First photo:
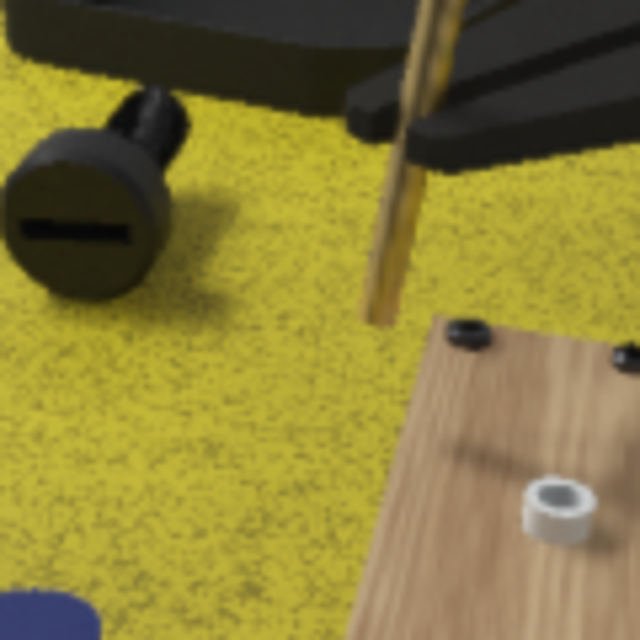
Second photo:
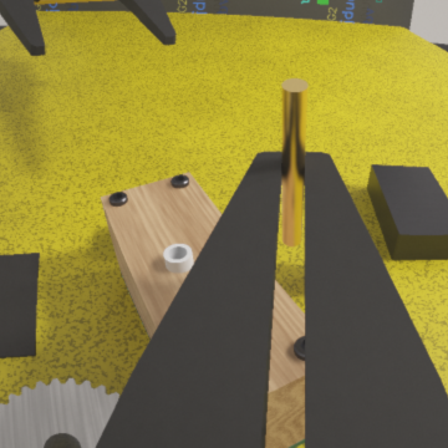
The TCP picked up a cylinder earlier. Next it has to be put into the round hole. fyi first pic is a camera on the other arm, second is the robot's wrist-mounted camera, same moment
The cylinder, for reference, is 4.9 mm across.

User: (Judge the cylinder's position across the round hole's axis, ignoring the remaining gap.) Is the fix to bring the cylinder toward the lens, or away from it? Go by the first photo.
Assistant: Toward the lens, 20 mm.

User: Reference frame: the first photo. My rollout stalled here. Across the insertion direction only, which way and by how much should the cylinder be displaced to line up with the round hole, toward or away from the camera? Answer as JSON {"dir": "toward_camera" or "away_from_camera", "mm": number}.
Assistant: {"dir": "toward_camera", "mm": 20}

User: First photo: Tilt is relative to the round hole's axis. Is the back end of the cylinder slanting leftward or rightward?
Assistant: It slants rightward.

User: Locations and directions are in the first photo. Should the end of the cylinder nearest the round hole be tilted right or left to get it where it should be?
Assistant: right

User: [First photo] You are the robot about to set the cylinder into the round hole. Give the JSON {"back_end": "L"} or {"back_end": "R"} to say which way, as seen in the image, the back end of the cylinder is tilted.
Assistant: {"back_end": "R"}

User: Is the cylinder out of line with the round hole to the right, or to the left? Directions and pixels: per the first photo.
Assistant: left

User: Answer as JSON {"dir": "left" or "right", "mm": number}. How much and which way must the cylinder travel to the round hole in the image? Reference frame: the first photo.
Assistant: {"dir": "right", "mm": 24}

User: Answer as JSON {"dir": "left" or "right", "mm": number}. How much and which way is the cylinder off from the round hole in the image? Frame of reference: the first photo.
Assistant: {"dir": "left", "mm": 24}

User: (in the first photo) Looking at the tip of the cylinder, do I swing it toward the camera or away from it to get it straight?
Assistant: Away
